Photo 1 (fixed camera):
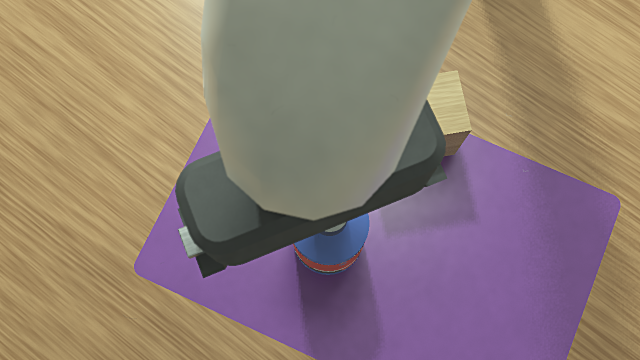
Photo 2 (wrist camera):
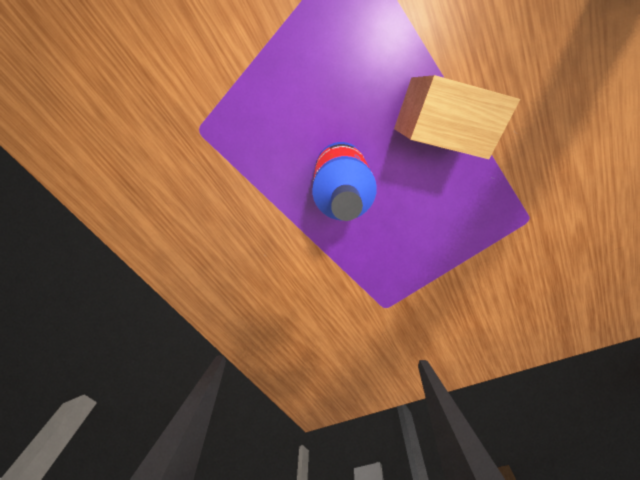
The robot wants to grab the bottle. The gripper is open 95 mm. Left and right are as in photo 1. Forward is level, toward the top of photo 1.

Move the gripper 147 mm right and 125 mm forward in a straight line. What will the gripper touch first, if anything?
Nothing
